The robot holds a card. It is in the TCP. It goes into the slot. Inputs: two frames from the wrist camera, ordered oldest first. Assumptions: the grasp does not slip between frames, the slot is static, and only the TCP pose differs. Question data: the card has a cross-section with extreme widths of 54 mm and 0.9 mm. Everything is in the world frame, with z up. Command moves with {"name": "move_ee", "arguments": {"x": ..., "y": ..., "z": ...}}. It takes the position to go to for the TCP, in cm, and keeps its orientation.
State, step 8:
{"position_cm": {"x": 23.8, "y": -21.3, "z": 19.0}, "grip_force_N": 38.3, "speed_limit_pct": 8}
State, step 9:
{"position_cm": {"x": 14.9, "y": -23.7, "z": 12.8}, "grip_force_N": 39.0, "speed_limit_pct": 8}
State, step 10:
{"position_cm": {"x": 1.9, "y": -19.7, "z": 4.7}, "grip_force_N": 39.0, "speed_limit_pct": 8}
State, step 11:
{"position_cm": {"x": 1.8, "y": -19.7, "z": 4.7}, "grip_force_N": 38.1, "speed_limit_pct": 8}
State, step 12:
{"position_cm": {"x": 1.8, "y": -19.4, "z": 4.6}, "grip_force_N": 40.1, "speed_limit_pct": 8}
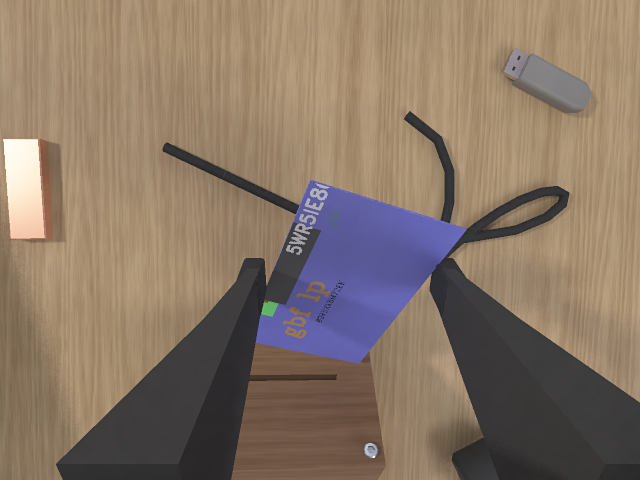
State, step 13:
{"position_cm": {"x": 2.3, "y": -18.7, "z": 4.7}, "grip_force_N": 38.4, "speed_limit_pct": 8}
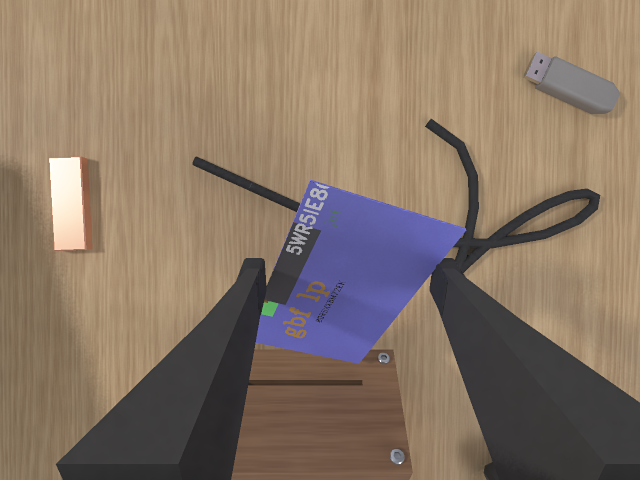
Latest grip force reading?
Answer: 38.4 N

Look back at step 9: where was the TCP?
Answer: {"x": 14.9, "y": -23.7, "z": 12.8}
